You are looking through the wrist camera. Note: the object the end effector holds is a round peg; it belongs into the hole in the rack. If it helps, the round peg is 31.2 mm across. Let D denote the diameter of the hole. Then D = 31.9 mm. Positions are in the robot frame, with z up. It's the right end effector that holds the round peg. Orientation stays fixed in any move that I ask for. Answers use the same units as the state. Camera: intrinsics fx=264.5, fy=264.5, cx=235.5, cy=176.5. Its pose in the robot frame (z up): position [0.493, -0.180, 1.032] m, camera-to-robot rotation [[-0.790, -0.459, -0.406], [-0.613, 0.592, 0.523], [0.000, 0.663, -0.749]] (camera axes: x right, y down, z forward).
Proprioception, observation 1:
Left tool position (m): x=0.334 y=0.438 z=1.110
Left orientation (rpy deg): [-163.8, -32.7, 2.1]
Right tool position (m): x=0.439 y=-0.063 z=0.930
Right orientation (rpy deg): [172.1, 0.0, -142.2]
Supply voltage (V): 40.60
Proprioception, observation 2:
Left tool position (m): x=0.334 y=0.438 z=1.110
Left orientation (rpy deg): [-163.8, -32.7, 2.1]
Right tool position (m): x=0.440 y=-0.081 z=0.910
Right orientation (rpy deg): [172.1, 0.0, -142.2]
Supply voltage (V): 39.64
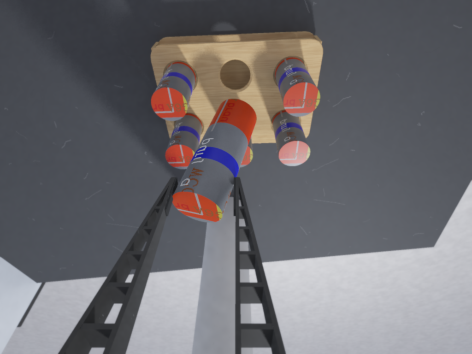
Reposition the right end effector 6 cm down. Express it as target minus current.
x=0.000 y=0.000 z=-0.060
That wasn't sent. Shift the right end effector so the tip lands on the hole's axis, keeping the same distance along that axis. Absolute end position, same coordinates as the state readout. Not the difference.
x=0.440 y=-0.078 z=0.910
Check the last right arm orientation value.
[172.1, 0.0, -142.2]
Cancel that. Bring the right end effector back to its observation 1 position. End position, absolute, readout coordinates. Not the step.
x=0.439 y=-0.063 z=0.930
